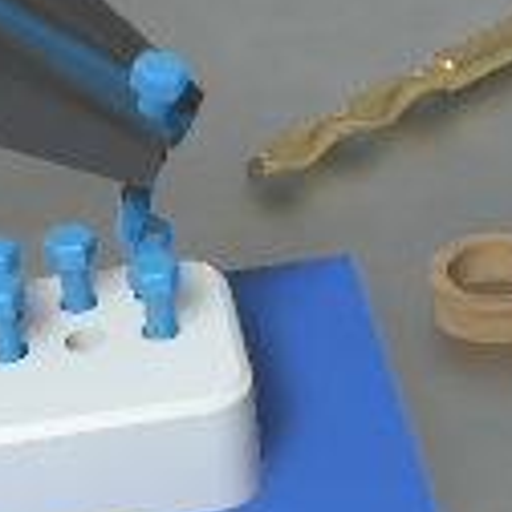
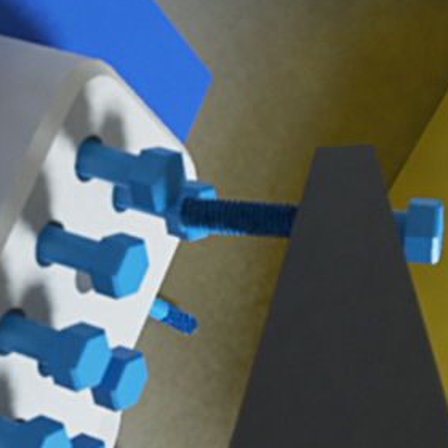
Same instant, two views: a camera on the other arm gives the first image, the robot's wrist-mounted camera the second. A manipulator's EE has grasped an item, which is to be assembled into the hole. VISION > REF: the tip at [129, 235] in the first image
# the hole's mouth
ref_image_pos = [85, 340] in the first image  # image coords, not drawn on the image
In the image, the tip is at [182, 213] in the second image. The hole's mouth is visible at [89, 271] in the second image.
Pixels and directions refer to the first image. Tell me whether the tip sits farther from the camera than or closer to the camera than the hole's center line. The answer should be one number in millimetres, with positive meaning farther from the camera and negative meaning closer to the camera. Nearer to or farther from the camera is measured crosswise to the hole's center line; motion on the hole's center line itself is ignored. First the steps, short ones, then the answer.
The first image: tip at [129, 235], hole at [85, 340]
The second image: tip at [182, 213], hole at [89, 271]
Let g be the gap along the axis, d the offset away from the first image's camera, and s the offset to the right in the first image
s ≈ 8.1 mm
In the first image it looks 13.1 mm out along the axis: 0.82 g + 0.57 d - 0.01 s = 13.1
In the second image it looks 7.5 mm out along the axis: 0.85 g - 0.52 d + 0.1 s = 7.5
Solving: g = 11.7 mm, d = 6.3 mm
So: 6.3
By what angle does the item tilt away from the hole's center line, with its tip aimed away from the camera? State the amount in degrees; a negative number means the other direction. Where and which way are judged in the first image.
8
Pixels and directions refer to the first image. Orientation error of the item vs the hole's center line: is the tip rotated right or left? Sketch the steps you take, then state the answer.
Tip at [129, 235]
20 mm back along its center line: [151, 116]
If it were straight, that would be at [109, 104]
The difference has a component of 39.0 px right
At about 7.82 px/mm, that's 39.0 / 7.82 = 5.0 mm
Its back end leans asin(5.0 / 20) = 14° that way, so its tip points left
So: Left
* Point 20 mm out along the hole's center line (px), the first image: [64, 215]
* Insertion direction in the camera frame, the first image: [0.02, 0.73, 0.68]
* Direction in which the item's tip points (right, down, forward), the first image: [-0.25, 0.64, 0.72]
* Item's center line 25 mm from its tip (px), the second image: [410, 229]
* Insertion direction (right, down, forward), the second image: [-0.90, -0.25, 0.36]
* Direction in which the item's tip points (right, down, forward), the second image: [-0.99, -0.07, 0.15]
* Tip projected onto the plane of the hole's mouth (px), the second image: [94, 187]
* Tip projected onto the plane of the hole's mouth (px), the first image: [140, 306]
